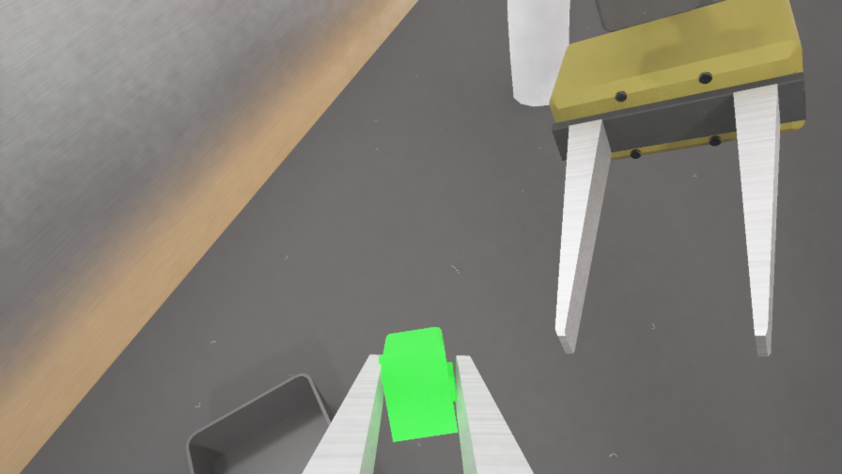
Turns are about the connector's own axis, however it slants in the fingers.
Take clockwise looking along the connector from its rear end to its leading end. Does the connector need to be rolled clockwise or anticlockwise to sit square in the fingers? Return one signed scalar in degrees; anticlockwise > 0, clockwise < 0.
-10
